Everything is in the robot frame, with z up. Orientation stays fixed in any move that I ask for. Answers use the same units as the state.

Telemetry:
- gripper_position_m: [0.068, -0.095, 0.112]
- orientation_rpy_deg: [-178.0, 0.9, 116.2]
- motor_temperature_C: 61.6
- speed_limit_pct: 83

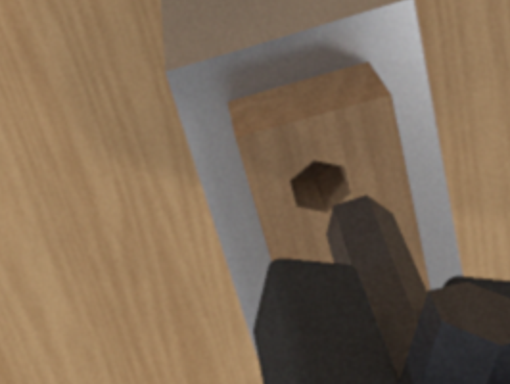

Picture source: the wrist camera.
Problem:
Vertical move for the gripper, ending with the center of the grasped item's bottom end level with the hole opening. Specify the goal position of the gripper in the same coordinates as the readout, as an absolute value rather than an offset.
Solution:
[0.068, -0.095, 0.098]
